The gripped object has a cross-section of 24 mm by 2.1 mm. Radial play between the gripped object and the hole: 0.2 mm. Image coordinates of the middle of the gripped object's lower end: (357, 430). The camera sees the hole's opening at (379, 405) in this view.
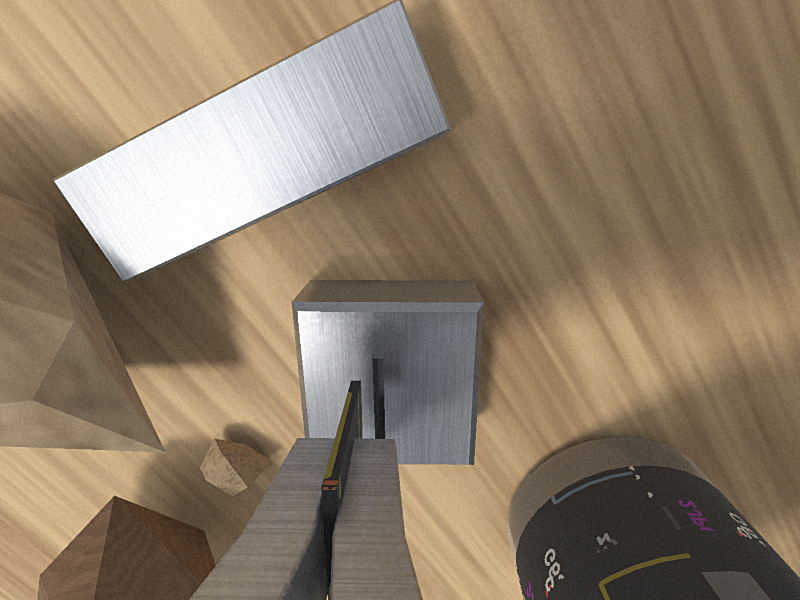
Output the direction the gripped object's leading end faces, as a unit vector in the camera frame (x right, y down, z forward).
[-0.01, -0.27, 0.96]
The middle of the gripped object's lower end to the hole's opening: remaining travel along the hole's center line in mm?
8 mm
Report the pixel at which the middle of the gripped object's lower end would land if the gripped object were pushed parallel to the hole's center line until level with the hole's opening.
(362, 408)
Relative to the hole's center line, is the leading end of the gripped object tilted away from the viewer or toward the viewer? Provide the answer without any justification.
away
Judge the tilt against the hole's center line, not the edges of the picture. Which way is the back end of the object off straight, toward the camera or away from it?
Toward the camera, by 3°.
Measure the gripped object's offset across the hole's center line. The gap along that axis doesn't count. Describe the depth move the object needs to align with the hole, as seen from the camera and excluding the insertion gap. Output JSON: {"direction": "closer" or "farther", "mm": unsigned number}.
{"direction": "closer", "mm": 2}
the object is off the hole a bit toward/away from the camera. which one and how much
away, 2 mm
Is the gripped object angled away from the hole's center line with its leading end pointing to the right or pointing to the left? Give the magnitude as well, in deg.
0 degrees
